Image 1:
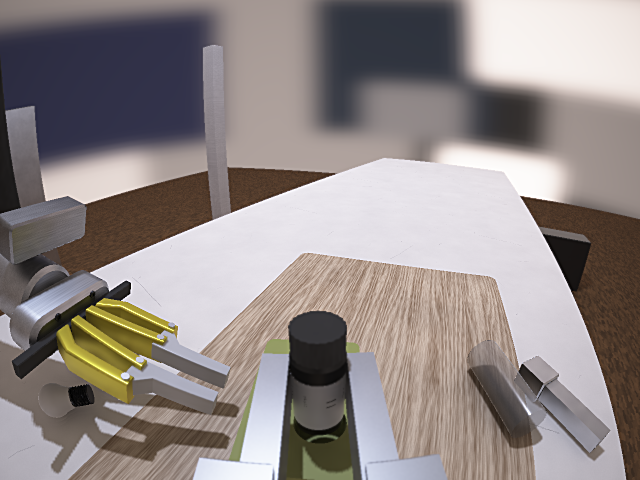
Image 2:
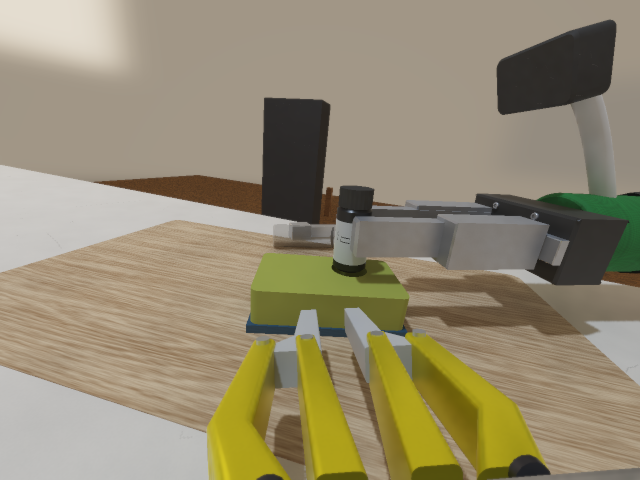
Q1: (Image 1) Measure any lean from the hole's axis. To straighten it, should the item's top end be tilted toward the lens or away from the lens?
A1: Toward the lens, 1.9 degrees.

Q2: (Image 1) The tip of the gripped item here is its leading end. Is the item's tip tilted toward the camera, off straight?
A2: Yes.

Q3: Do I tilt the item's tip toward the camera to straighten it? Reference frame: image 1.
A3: No.
